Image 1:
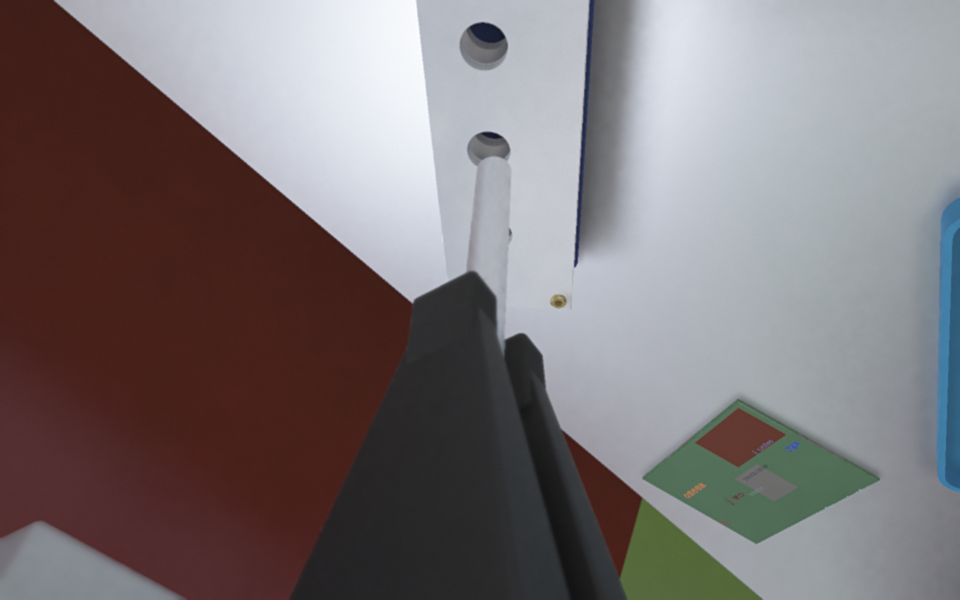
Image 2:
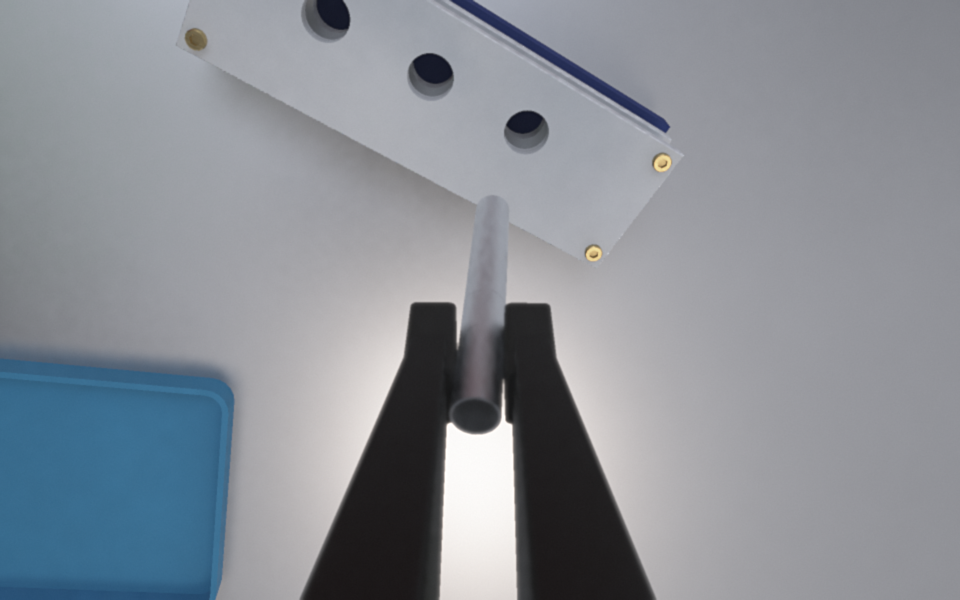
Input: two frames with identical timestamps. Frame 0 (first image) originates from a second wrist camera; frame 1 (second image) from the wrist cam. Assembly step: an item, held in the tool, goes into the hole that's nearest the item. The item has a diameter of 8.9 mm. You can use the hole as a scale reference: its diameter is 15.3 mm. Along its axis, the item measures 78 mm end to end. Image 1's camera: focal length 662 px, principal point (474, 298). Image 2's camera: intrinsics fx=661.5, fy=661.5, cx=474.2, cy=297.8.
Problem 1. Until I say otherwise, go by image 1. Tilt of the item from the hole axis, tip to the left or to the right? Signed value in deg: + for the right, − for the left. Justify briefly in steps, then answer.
Tip at (494, 171)
30 mm back along its center line: (488, 246)
If it were straight, that would be at (481, 243)
The difference has a component of 7.6 px to the right
At about 4.47 px/mm, that's 7.6 / 4.47 = 1.7 mm
Its back end leans asin(1.7 / 30) = 3° that way, so its tip points to the left
So: -3
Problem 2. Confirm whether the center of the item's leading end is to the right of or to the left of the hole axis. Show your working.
Tip at (494, 171), hole at (483, 46)
Gap along the axis ≈ 57.1 mm
Pushed straight in, it lands at (510, 75)
Its miss has a component of 32.6 px to the right
Scale that way ≈ 3.18 px/mm
Offset = 32.6 / 3.18 = 10.3 mm
So: right
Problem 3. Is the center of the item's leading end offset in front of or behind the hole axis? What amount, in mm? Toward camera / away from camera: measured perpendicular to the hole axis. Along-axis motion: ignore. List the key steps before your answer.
Image 1: tip at (494, 171), hole at (483, 46)
Image 2: tip at (492, 210), hole at (526, 132)
Let g be the gap along the axis, d the offset away from image 1's camera, and s the offset to the right in image 1
s ≈ 10.3 mm
In image 1 it looks 28.0 mm out along the axis: 0.39 g + 0.92 d - 0.06 s = 28.0
In image 2 it looks 18.1 mm out along the axis: 0.31 g - 0.78 d + 0.54 s = 18.1
Solving: g = 57.4 mm, d = 6.8 mm
So: 6.8 mm behind
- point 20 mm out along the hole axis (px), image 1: (476, 74)
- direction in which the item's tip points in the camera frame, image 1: [0.06, -0.70, 0.71]
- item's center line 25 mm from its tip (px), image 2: (488, 257)
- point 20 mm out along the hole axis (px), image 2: (529, 153)
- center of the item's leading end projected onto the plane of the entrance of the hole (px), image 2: (490, 140)
